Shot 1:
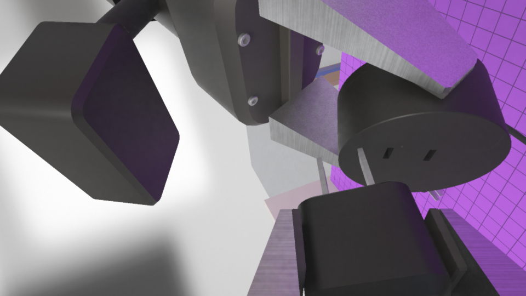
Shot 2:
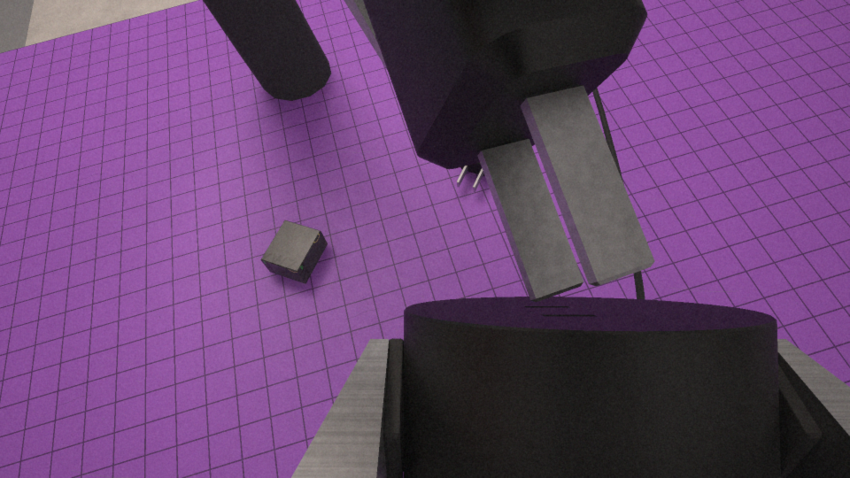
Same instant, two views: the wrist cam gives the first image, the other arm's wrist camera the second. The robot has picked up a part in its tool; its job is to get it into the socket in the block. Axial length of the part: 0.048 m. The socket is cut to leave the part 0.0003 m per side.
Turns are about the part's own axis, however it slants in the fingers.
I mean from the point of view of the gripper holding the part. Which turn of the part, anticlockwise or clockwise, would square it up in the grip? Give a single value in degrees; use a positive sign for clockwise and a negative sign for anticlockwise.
+17
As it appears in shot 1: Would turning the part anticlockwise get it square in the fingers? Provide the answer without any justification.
no
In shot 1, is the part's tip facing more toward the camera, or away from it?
away
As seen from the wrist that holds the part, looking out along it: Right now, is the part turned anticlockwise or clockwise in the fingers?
anticlockwise
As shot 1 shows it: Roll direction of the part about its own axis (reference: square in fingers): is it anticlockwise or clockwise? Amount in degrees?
anticlockwise, 17°
